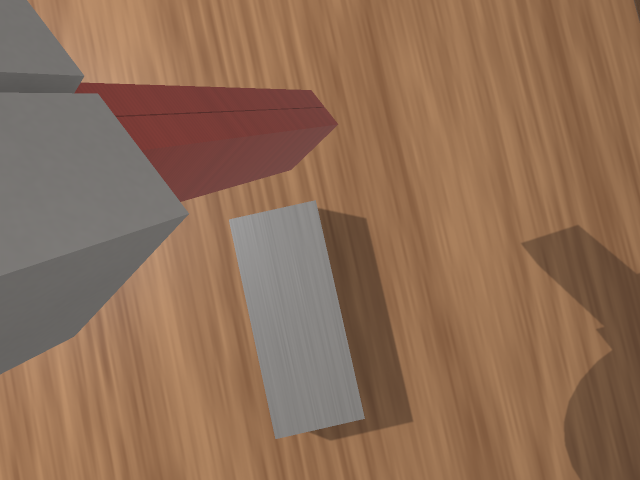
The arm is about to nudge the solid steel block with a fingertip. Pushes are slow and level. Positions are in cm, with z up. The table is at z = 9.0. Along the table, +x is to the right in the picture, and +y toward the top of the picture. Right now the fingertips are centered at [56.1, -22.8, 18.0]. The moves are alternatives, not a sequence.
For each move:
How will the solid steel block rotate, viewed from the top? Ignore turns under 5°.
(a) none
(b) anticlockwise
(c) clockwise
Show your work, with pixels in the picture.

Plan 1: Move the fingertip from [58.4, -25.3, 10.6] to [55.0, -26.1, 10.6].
Center of mass: [297, 315]
Path: [369, 250] to [282, 269]
Looking along the push, its line passes 1.9 cm right of the center of mass.
Pushing on the right turns it counterclockwise.
Answer: b

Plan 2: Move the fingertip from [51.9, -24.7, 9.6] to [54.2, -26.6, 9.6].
Center of mass: [297, 315]
Path: [206, 236] to [262, 284]
The line of the push goes through the center of mass.
The fingertip meets that side 53° from head-on, so it slides along it, and the force ends up left of the center of mass.
That turns it clockwise.
Answer: c

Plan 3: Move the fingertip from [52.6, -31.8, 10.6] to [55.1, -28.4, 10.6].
Center of mass: [297, 315]
Path: [218, 423] to [284, 332]
The line of the push goes through the center of mass.
The fingertip meets that side 41° from head-on, so it slides along it, and the force ends up right of the center of mass.
That turns it counterclockwise.
Answer: b

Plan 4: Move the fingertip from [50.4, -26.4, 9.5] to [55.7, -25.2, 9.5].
Center of mass: [297, 315]
Path: [170, 278] to [300, 250]
Looking along the push, its line passes 2.5 cm left of the center of mass.
Pushing on the left turns it clockwise.
Answer: c

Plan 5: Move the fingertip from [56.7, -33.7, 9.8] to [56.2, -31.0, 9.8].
Center of mass: [297, 315]
Path: [324, 466] to [313, 396]
Looking along the push, its line passes 0.1 cm right of the center of mass.
That leaves almost no lever to turn it.
Answer: a

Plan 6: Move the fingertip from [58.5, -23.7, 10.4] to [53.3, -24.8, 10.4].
Center of mass: [297, 315]
Path: [371, 208] to [238, 238]
Looking along the push, its line passes 3.4 cm right of the center of mass.
Pushing on the right turns it counterclockwise.
Answer: b

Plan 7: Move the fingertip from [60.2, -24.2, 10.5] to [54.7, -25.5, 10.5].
Center of mass: [297, 315]
Path: [416, 222] to [273, 254]
Looking along the push, its line passes 2.5 cm right of the center of mass.
Pushing on the right turns it counterclockwise.
Answer: b
